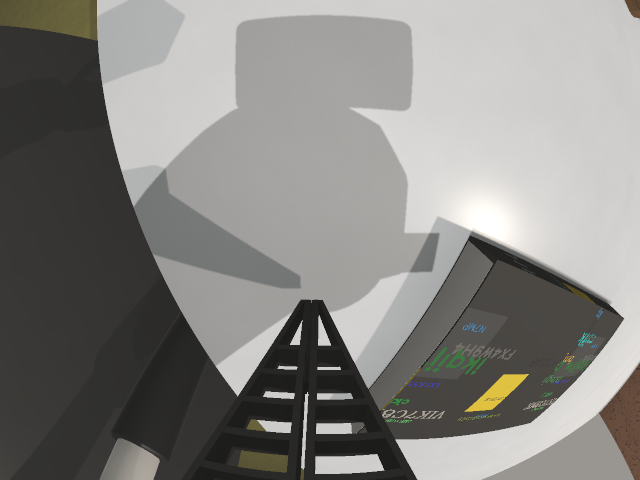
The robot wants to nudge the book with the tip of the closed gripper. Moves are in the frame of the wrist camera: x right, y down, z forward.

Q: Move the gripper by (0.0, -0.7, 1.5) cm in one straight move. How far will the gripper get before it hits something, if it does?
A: About 1.2 cm

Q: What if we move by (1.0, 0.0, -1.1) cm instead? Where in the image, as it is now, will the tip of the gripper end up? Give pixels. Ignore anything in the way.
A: (340, 313)
